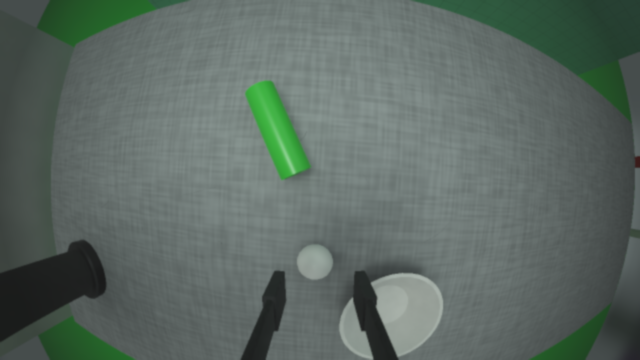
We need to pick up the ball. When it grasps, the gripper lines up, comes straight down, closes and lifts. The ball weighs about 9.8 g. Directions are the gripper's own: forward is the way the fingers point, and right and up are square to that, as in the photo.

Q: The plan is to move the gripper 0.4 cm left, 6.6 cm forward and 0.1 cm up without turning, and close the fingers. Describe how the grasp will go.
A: It's held firmly, and lifts cleanly.
